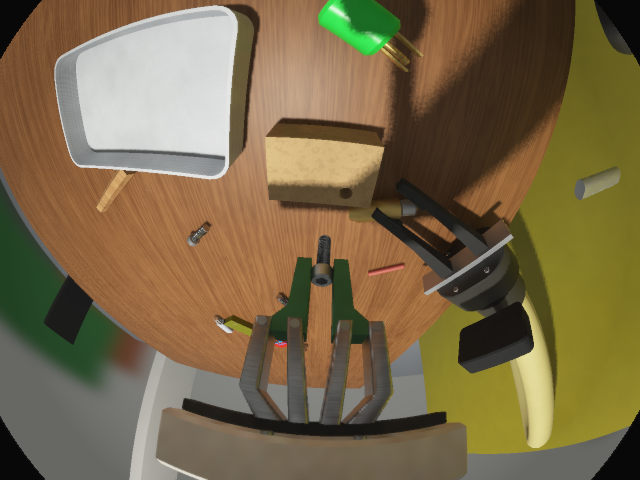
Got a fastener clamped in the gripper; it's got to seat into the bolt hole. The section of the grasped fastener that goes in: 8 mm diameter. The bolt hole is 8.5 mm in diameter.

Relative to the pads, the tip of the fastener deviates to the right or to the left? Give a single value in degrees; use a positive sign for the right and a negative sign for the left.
2
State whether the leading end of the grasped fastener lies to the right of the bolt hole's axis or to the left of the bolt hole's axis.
Left
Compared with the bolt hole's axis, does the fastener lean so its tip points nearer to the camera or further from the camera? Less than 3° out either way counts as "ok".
ok
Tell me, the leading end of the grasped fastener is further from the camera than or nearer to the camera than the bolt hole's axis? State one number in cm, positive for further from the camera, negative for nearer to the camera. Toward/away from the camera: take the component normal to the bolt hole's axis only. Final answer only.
2.30
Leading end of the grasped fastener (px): (324, 239)
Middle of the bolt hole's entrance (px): (345, 193)
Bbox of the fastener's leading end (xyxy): [318, 234, 331, 243]
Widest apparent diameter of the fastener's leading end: 12 px
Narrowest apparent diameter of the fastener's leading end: 8 px
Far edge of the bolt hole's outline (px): (345, 199)
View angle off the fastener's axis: 45°
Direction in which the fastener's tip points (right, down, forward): [0.08, -0.71, 0.70]
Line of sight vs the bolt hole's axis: 33°
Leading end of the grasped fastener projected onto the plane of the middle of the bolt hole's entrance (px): (325, 221)
